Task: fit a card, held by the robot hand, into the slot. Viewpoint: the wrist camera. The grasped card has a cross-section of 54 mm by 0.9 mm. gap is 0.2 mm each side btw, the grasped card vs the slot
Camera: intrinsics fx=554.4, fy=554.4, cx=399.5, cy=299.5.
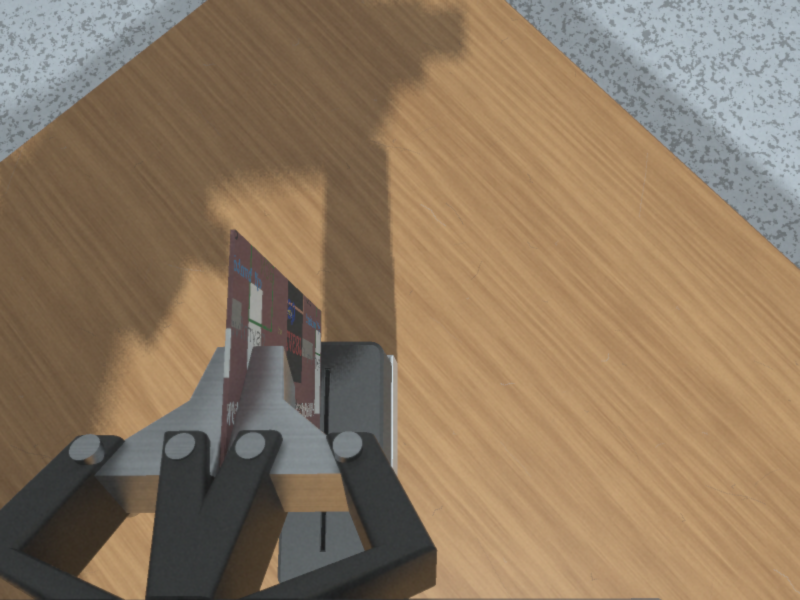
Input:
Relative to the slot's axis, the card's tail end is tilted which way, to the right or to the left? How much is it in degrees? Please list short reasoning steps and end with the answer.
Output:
Tip at [319, 395]
50 mm back along its center line: [279, 392]
If it were straight, that would be at [280, 392]
The difference has a component of 0.4 px to the left
At about 4.37 px/mm, that's 0.4 / 4.37 = 0.1 mm
Its tail end leans asin(0.1 / 50) = 0° that way
Final answer: 0°
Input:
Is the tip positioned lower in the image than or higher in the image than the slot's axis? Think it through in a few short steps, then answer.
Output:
Tip at [319, 395], slot at [324, 457]
Gap along the axis ≈ 0.2 mm
Pushed straight in, it lands at [319, 395]
Its miss has a component of 61.2 px toward the top of the picture
Scale that way ≈ 3.28 px/mm
Offset = 61.2 / 3.28 = 18.7 mm
Final answer: higher
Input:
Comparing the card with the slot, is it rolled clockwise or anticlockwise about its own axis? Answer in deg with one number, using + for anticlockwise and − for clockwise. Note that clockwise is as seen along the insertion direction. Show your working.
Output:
Across its tip, its midline runs from [317, 480] to [320, 315]
Matched to the slot, that would run from [316, 480] to [321, 315]
So it's rolled about 1° anticlockwise
Final answer: +1
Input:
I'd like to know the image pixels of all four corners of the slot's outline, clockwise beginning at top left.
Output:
[325, 372], [329, 372], [324, 547], [320, 547]
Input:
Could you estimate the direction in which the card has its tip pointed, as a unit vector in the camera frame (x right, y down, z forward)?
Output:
[0.03, 0.19, 0.98]
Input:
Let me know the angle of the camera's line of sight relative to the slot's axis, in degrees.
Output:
11°
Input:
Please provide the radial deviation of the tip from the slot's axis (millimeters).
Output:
18.8 mm
